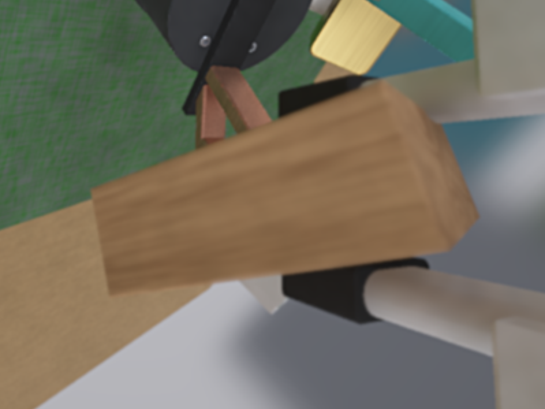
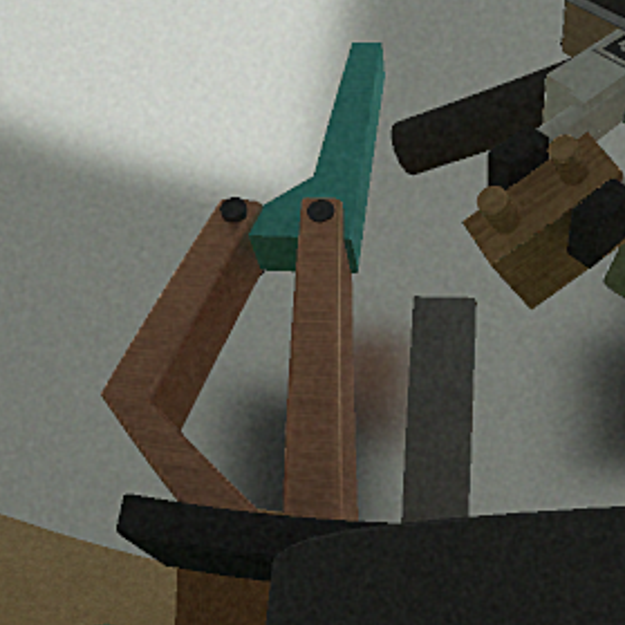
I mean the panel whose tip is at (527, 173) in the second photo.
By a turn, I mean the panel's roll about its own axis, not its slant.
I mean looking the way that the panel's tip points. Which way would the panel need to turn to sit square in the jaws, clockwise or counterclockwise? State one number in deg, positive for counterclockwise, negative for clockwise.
-16.2
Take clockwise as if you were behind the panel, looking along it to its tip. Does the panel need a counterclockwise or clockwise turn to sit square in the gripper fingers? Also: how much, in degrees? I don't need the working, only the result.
clockwise, 16.2°
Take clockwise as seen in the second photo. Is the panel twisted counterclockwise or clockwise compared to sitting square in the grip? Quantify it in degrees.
clockwise, 16.2°
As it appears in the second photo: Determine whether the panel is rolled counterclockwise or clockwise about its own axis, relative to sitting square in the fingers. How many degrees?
clockwise, 16.2°
